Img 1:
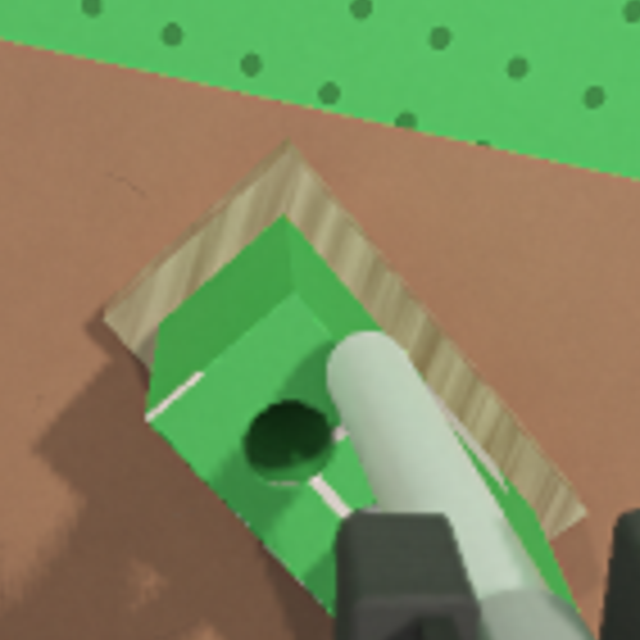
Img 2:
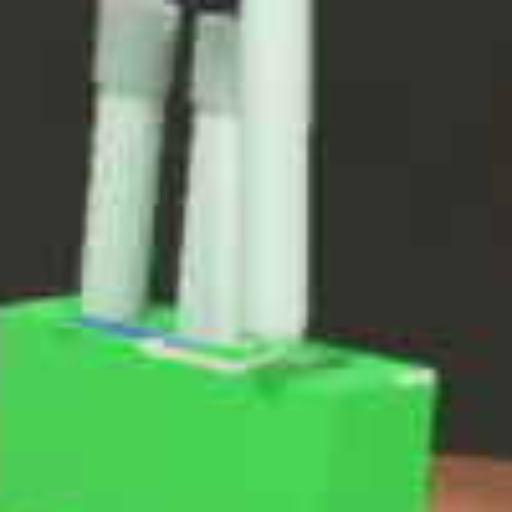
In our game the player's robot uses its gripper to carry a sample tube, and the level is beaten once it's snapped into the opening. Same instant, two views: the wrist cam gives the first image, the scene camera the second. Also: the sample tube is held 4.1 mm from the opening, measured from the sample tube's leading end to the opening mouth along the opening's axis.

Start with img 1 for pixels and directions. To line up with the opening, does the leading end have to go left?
Yes
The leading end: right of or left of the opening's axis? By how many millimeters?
Right, 11 mm
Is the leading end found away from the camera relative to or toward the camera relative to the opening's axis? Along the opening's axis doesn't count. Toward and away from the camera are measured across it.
Toward
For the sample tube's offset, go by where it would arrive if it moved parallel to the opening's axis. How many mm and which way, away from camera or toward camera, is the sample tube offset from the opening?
11 mm toward the camera.
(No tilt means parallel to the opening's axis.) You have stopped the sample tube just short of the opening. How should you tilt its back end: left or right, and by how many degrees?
Left, 5°
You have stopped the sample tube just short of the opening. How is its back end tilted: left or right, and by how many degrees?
Right, 5°
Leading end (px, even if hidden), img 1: [361, 361]
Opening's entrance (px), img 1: [289, 445]
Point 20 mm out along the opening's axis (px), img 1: [294, 504]
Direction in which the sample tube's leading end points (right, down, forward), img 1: [-0.04, -0.50, 0.86]
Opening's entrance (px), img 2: [307, 359]
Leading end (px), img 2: [271, 350]
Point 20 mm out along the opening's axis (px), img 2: [320, 234]
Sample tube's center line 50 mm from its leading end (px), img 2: [274, 27]
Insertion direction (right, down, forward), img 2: [-0.10, 0.99, 0.11]
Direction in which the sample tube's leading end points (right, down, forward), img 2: [-0.01, 0.99, 0.14]
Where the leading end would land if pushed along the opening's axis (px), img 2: [269, 376]
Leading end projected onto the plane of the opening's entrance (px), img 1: [358, 351]
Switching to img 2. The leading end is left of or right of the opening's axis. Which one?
Left
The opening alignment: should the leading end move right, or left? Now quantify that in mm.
Right, 6 mm
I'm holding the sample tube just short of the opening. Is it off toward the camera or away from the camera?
It's off toward the camera.
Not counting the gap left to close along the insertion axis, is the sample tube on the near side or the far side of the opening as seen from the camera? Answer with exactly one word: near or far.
near
